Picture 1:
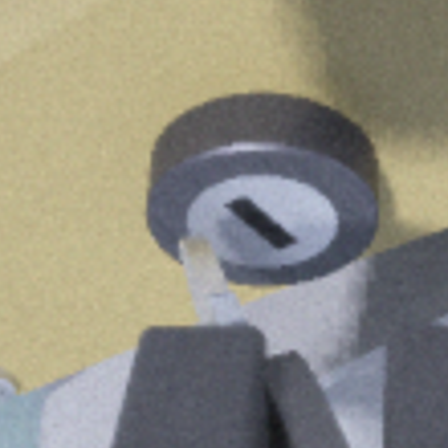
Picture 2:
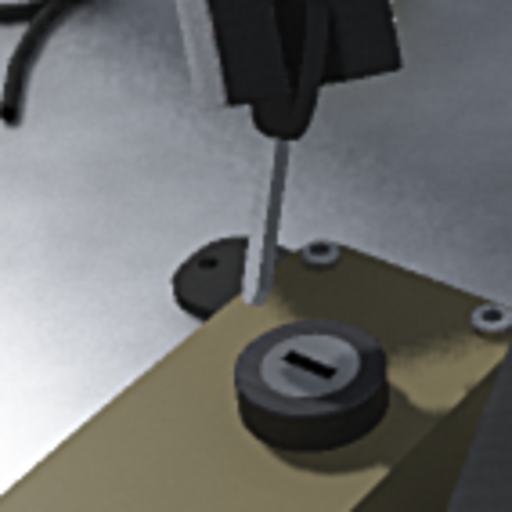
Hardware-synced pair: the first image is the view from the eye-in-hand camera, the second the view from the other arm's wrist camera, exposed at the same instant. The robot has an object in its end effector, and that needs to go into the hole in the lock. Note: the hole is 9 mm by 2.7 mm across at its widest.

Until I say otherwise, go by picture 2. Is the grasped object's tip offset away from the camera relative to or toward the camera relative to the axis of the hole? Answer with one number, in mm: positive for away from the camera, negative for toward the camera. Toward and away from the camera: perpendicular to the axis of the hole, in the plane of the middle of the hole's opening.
6
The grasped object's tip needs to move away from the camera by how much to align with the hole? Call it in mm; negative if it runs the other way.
-6
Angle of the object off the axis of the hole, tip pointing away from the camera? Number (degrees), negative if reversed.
-22
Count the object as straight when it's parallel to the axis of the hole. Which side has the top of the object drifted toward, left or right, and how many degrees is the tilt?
Right, 13°
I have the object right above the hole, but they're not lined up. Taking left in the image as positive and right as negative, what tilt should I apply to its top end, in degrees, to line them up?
13°
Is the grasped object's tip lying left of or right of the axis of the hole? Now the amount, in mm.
7 mm left
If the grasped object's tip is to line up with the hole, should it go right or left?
right
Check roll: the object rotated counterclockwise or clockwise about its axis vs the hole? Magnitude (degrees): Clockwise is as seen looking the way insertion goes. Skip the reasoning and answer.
34 degrees clockwise
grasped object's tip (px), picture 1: (192, 247)
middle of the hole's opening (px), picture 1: (262, 223)
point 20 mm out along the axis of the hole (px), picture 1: (256, 404)
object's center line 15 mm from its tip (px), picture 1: (236, 350)
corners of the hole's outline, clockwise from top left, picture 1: (222, 204), (245, 194), (300, 241), (278, 250)
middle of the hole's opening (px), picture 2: (309, 365)
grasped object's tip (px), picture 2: (253, 303)
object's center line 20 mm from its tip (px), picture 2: (270, 166)
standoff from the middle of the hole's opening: 8 mm
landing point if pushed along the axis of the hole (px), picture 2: (258, 347)
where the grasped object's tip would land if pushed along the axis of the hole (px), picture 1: (197, 177)
